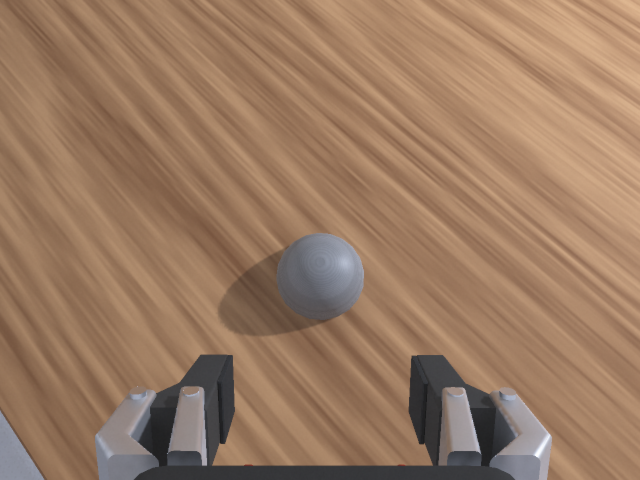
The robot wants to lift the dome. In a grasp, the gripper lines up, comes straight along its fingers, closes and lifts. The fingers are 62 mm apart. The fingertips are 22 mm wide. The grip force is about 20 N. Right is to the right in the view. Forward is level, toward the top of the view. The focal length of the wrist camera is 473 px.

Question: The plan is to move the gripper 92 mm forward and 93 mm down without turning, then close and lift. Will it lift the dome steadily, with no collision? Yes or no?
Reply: No

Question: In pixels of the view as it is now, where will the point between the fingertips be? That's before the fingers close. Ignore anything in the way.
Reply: (319, 241)

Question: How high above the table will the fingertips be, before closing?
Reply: 22 mm
